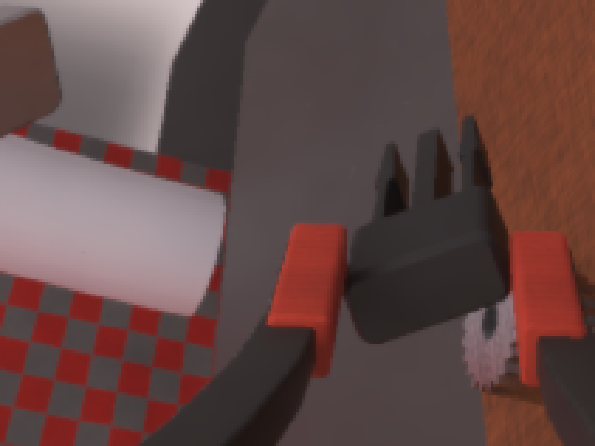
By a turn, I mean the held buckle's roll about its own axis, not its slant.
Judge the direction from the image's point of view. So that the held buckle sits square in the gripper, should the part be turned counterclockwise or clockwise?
Clockwise
